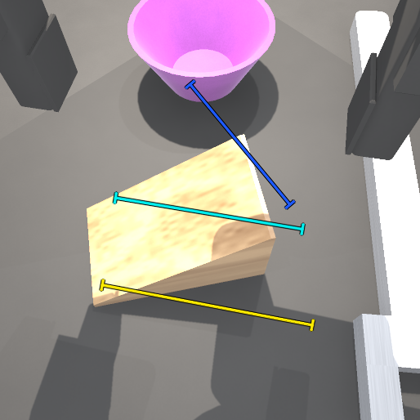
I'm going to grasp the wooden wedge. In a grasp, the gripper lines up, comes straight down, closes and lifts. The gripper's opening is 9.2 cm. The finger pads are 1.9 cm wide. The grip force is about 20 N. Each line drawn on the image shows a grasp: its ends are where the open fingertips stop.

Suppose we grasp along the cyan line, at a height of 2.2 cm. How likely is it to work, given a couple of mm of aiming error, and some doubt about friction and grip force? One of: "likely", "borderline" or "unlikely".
unlikely
